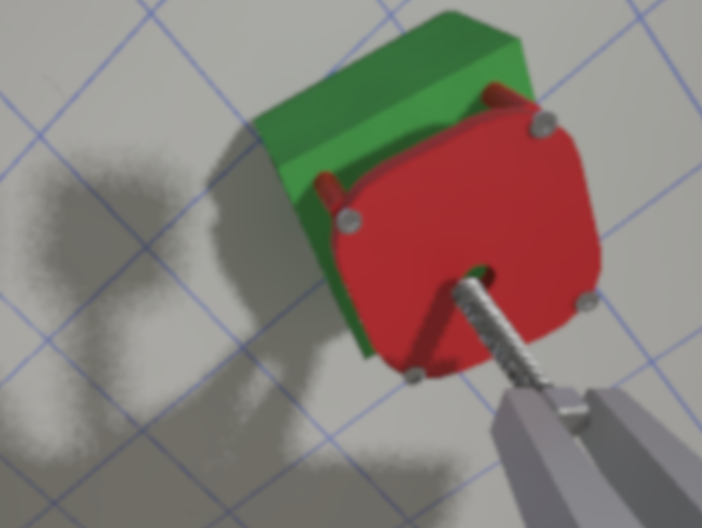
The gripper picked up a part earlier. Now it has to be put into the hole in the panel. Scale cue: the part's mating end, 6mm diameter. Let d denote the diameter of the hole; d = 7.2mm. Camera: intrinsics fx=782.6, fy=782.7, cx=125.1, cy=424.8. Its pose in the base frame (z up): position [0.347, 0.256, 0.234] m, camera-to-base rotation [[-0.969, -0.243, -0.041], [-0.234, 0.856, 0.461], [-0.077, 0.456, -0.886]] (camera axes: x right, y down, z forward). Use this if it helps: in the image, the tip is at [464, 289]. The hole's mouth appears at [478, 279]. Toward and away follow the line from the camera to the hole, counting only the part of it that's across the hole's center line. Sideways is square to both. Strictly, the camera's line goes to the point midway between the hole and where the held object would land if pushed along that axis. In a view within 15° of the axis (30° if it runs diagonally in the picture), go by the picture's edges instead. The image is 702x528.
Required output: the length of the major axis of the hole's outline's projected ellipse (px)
37
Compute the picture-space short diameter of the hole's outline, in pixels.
28
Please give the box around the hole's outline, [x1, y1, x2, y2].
[461, 264, 495, 294]
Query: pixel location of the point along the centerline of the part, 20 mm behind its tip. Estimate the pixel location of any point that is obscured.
[509, 351]
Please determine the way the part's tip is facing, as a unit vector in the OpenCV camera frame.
[-0.13, -0.72, 0.68]
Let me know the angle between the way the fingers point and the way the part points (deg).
10.5
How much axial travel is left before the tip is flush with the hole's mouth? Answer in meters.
0.0040 m
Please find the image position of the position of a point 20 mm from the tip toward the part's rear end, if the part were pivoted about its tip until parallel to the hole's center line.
[502, 335]
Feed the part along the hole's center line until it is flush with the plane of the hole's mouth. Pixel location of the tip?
[457, 281]
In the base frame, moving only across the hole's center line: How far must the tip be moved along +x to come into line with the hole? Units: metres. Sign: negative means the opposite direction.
-0.0041
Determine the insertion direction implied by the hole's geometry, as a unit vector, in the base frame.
[0.11, -0.12, -0.99]
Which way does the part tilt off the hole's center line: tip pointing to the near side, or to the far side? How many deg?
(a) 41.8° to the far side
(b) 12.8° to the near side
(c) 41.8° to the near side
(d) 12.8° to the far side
b
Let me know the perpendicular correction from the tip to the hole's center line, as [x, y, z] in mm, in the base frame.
[-4.1, -1.3, -0.3]
